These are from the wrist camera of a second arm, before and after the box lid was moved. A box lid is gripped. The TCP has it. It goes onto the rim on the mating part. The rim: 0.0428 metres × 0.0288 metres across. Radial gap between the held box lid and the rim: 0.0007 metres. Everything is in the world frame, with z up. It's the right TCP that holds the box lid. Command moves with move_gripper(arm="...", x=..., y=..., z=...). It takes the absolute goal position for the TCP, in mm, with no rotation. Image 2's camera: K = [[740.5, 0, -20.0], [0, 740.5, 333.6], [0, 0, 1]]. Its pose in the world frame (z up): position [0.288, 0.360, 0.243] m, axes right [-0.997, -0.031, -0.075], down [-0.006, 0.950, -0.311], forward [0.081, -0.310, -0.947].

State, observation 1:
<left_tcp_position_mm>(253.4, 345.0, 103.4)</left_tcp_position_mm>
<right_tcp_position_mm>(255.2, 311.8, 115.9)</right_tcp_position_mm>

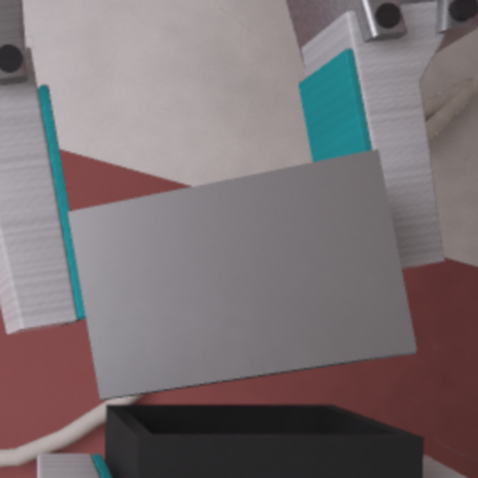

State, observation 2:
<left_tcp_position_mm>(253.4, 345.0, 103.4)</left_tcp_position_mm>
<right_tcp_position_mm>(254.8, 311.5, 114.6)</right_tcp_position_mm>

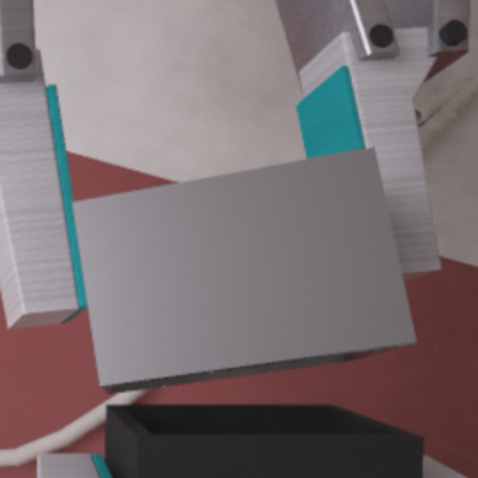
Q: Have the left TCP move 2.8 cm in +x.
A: move_gripper(arm="left", x=281.4, y=345.0, z=103.4)

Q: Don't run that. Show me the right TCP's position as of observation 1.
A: (255.2, 311.8, 115.9)

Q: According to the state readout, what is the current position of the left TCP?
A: (253.4, 345.0, 103.4)
